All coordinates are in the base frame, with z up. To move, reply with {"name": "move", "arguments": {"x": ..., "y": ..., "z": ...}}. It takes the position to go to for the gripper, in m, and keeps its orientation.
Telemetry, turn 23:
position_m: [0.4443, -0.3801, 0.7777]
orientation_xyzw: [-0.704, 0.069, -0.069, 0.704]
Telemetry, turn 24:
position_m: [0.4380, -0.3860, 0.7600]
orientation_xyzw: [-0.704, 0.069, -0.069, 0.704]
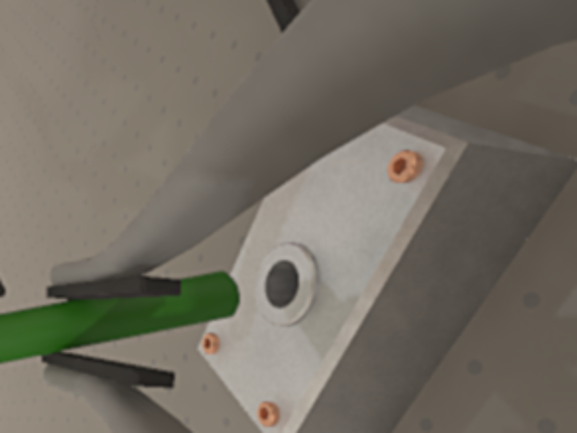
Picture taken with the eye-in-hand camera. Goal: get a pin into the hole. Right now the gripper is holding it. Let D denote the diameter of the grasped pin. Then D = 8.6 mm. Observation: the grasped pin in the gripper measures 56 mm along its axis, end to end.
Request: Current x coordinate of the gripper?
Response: 0.4380 m
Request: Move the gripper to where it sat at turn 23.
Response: {"name": "move", "arguments": {"x": 0.4443, "y": -0.3801, "z": 0.7777}}
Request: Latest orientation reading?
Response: [-0.704, 0.069, -0.069, 0.704]
